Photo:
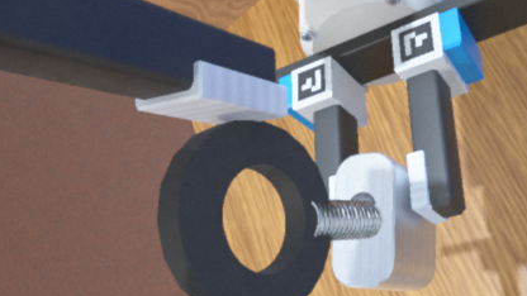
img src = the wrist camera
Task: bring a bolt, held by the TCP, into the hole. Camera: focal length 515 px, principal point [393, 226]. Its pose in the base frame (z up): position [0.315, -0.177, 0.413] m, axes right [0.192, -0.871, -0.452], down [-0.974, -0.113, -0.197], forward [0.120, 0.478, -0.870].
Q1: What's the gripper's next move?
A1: Tilt the bolt's tail end 10° toward the top of the picture and 3° to the near side, pivoting on its tip. Move the bolt 3 mm toward the top of the picture and 16 mm to the far side. Then push it straight in.
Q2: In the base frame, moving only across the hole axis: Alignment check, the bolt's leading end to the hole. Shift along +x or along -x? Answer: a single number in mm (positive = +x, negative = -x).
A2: 5
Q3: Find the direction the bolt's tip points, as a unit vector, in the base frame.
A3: [0.22, -0.07, -0.97]
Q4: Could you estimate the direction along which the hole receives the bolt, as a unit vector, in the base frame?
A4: [0.05, 0.01, -1.00]
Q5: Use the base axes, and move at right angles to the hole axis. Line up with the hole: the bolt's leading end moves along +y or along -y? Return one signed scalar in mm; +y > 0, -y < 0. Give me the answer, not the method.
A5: 16
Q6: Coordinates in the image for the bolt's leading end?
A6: [367, 219]
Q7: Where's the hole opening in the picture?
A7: [361, 208]
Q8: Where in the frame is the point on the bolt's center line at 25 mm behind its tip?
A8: [298, 220]
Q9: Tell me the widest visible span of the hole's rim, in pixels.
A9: 33
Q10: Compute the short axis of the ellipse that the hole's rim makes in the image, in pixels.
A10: 28
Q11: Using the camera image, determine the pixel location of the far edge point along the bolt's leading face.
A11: [352, 214]
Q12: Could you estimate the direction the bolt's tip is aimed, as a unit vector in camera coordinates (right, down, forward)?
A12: [0.55, -0.01, 0.84]
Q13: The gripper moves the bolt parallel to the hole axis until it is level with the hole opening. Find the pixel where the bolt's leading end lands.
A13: [403, 231]
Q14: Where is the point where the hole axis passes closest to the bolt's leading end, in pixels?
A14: [321, 194]
